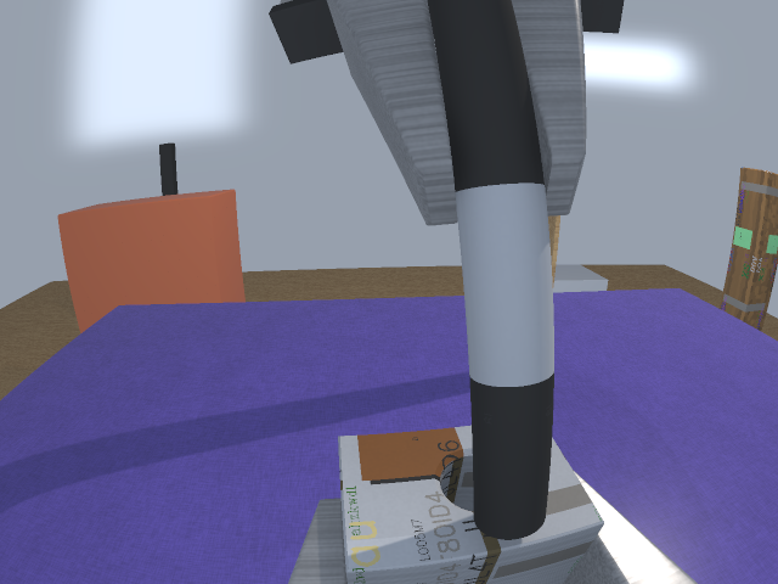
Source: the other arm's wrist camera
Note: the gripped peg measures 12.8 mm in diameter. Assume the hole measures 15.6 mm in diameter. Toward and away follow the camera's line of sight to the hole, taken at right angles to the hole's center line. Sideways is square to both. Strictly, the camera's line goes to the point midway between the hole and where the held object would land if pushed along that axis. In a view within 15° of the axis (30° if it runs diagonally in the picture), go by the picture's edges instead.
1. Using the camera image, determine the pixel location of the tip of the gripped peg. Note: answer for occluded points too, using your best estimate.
[509, 523]
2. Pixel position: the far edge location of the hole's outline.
[487, 453]
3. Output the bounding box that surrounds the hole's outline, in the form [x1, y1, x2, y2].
[440, 452, 515, 508]
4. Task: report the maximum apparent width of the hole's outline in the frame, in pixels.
76
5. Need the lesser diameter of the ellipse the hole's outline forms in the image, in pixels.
56
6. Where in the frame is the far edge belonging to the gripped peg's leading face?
[514, 508]
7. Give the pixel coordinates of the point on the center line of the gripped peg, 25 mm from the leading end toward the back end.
[512, 398]
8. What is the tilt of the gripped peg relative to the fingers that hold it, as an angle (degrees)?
34
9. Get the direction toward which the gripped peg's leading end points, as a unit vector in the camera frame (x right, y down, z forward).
[0.10, 0.99, 0.13]
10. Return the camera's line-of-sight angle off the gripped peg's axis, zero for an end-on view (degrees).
49
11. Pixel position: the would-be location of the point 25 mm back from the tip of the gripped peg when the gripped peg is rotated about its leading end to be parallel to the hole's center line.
[546, 421]
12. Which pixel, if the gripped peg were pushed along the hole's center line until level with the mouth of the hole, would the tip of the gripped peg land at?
[506, 530]
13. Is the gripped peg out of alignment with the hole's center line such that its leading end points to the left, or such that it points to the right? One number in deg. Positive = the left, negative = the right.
-13
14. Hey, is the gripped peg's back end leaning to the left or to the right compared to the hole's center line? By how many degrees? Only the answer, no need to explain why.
13 degrees left
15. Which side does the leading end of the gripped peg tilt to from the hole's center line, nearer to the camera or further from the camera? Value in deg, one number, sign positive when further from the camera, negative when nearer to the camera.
-12
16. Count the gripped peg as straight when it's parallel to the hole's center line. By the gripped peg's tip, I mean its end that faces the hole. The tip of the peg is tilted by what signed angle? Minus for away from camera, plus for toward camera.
+12°
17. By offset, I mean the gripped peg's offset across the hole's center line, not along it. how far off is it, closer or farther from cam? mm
closer, 11 mm
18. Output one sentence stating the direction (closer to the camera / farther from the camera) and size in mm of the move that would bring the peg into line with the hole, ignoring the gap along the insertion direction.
Move it 11 mm farther from the camera.
